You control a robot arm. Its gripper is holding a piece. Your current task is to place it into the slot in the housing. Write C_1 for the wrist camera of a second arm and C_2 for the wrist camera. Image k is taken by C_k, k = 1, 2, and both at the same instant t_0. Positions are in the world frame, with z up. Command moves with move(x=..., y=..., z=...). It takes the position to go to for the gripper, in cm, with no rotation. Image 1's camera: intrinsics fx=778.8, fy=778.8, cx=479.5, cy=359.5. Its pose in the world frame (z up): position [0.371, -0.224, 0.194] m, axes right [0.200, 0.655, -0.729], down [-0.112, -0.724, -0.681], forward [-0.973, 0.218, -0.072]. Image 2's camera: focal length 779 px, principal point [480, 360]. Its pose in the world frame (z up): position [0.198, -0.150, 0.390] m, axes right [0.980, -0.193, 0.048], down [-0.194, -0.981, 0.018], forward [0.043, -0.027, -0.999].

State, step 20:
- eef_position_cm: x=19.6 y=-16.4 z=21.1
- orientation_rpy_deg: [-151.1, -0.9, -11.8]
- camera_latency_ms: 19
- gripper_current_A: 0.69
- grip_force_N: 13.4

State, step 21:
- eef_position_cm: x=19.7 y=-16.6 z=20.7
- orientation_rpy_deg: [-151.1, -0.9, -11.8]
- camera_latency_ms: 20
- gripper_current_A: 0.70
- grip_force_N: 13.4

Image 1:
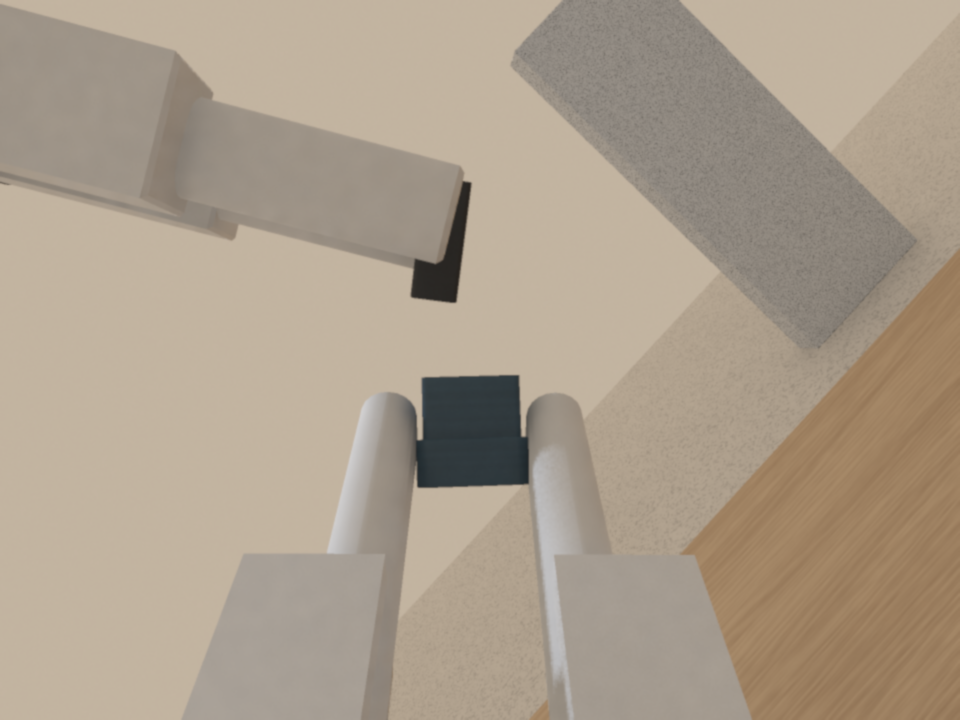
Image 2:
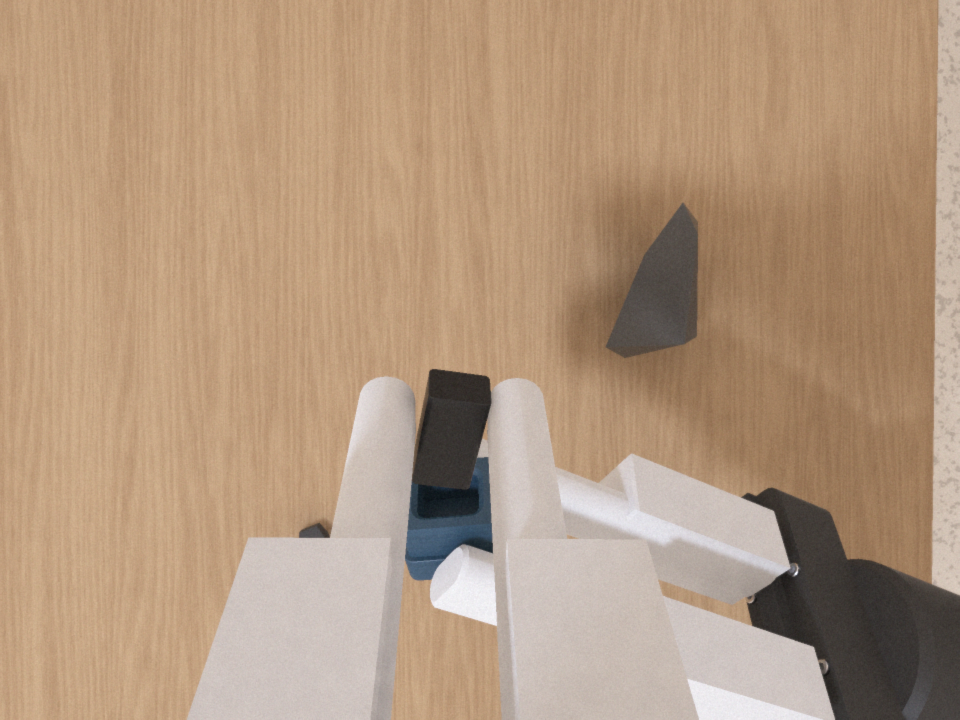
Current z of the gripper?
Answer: 20.7 cm
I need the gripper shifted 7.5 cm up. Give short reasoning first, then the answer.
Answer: Now at x=19.7 y=-16.6 z=20.7
Move by x=0.0 y=0.0 z=7.5
x: 19.7 + 0.0 = 19.7
y: -16.6 + 0.0 = -16.6
z: 20.7 + 7.5 = 28.2
Final answer: move(x=19.7, y=-16.6, z=28.2)
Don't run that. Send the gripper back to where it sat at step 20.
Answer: move(x=19.6, y=-16.4, z=21.1)
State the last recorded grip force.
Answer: 13.4 N
